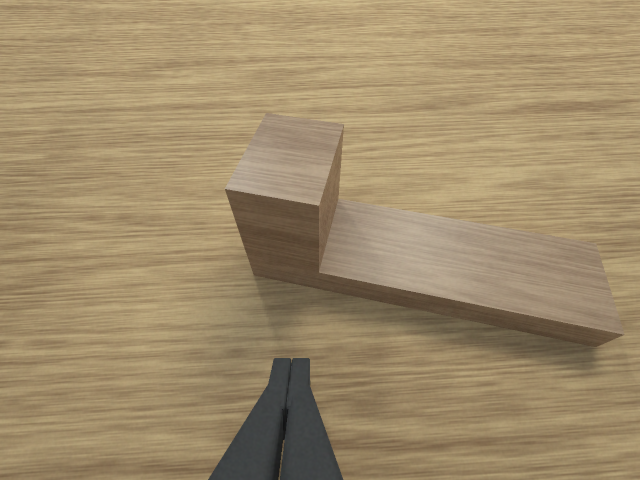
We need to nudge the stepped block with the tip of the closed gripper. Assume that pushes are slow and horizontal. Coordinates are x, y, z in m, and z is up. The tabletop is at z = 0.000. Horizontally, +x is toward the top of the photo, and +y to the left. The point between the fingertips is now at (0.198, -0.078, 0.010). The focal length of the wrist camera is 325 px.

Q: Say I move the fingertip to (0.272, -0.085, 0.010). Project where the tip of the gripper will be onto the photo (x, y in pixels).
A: (311, 220)

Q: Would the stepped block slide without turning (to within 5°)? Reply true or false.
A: false
